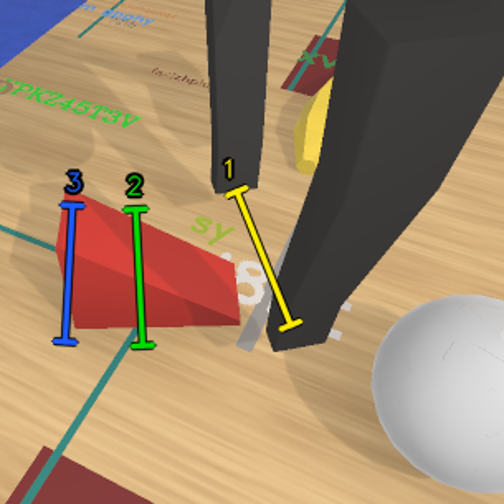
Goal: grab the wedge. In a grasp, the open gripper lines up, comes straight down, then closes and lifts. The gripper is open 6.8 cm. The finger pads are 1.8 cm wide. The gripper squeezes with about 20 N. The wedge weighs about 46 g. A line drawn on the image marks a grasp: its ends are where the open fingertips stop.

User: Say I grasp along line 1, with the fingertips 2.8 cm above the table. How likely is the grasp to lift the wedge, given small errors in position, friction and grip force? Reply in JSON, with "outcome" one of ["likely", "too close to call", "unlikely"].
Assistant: {"outcome": "unlikely"}
